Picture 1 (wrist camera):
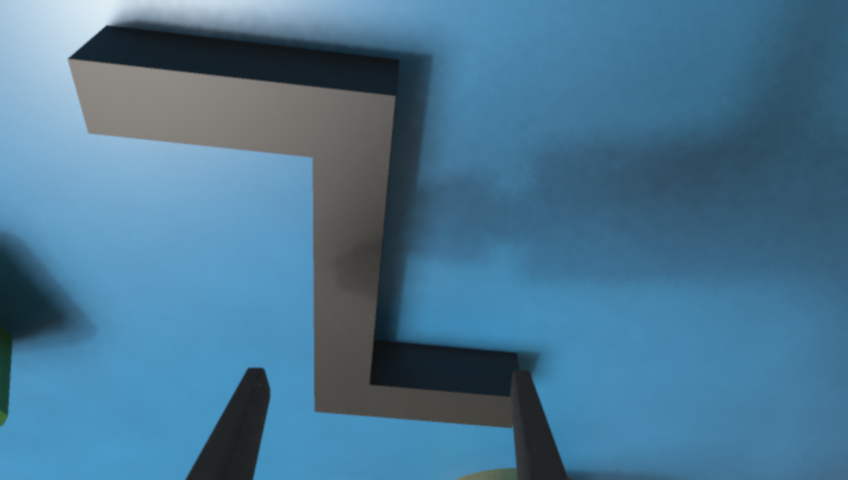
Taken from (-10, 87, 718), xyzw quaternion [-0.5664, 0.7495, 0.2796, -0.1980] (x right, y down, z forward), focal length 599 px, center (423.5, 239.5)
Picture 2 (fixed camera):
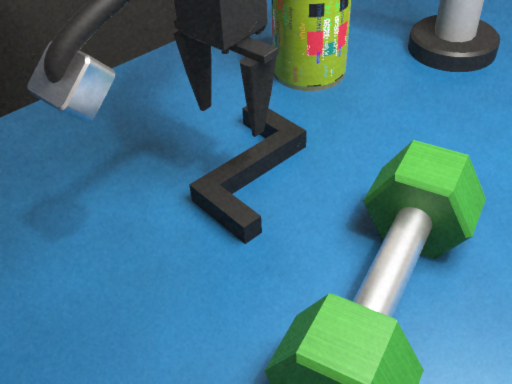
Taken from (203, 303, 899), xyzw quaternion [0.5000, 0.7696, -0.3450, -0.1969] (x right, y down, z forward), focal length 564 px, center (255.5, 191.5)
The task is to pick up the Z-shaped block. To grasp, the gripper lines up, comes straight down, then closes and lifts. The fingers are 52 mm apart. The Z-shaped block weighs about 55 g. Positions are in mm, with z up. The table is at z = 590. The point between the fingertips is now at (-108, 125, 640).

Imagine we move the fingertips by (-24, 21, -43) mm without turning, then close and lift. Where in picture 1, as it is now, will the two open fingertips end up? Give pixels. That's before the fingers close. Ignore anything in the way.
(270, 320) and (444, 322)

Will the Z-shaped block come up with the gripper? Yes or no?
Yes

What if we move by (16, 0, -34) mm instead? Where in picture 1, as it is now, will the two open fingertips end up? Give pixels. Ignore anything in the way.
(270, 224) and (486, 224)
